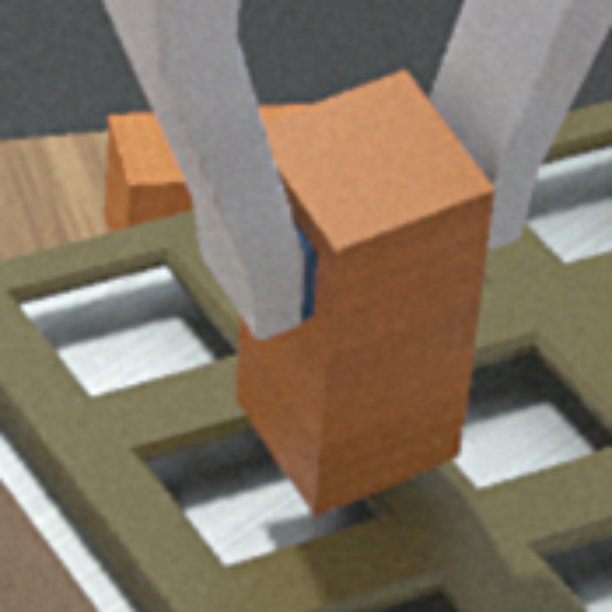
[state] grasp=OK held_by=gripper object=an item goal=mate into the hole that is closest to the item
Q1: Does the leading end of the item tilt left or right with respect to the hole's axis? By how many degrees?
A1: 1° right
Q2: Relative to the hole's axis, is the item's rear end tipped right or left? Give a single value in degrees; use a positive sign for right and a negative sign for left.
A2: -1
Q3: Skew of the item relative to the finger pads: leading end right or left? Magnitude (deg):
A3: 0°
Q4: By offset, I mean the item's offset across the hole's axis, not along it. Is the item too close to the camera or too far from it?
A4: Too far
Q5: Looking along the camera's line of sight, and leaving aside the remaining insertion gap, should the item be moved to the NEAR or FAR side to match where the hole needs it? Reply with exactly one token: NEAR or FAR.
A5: NEAR
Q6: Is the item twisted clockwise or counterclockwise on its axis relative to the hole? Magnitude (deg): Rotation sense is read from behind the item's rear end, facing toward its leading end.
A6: 0°
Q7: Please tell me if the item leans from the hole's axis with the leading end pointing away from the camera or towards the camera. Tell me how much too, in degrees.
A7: 14° away
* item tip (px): (346, 428)
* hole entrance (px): (262, 480)
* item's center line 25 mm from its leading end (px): (355, 336)
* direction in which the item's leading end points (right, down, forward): [-0.01, 0.62, 0.78]
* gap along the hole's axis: 6.7 mm
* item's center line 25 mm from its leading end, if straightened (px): (359, 310)
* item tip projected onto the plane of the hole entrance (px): (343, 458)
